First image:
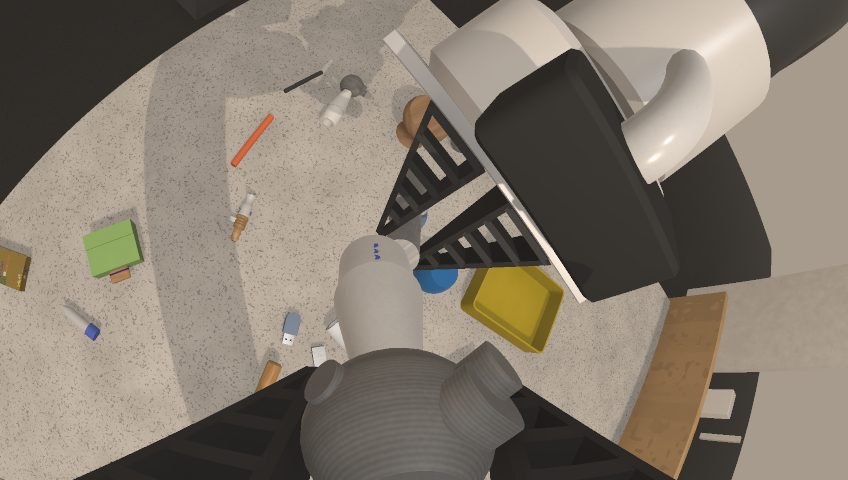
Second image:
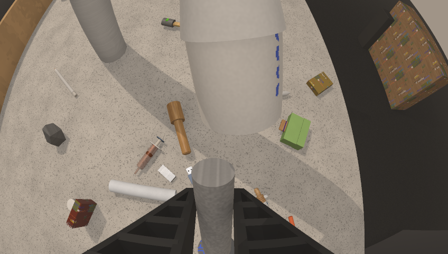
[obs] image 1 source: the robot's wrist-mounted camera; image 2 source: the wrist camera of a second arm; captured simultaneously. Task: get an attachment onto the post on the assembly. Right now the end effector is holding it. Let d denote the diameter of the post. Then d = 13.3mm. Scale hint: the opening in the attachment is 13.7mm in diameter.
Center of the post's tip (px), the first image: (400, 256)
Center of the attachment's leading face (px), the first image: (374, 267)
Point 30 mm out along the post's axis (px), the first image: (393, 297)
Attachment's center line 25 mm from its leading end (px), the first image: (379, 309)
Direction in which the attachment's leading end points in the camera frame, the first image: [-0.17, -0.36, 0.92]
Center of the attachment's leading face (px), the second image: (241, 110)
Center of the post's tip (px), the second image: (213, 171)
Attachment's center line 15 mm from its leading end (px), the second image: (235, 55)
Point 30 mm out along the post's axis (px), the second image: (209, 72)
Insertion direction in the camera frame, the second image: [0.00, 0.87, 0.49]
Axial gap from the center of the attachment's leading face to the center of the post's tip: 1.92 cm
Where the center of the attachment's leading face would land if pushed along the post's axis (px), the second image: (238, 165)
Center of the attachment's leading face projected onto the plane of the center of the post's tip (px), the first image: (381, 244)

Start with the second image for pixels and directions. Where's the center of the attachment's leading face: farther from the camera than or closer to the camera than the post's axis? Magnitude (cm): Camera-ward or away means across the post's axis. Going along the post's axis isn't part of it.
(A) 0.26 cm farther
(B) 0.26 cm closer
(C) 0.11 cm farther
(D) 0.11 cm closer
A

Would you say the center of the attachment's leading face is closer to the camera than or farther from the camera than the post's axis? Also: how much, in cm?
0.26 cm farther

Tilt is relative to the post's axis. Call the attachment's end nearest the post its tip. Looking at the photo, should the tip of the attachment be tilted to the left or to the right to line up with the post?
To the left.

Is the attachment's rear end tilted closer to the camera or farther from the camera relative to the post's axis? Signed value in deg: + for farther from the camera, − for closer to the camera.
-8

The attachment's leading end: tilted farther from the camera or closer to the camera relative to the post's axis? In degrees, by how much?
8° farther

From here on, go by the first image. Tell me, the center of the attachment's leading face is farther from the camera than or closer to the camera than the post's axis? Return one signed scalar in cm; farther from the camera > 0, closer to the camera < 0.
-0.28

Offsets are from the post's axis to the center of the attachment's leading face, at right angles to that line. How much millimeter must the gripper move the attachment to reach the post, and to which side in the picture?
7.8 mm to the right

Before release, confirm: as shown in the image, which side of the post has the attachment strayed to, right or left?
Left
